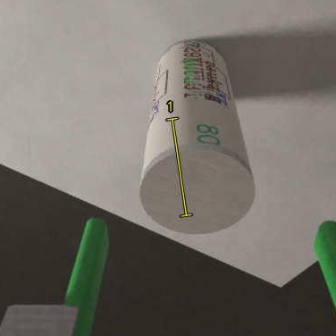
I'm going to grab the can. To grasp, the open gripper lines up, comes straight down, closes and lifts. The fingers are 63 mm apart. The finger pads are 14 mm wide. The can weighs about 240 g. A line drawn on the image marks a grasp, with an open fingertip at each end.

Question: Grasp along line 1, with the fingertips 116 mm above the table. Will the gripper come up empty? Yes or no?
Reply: No
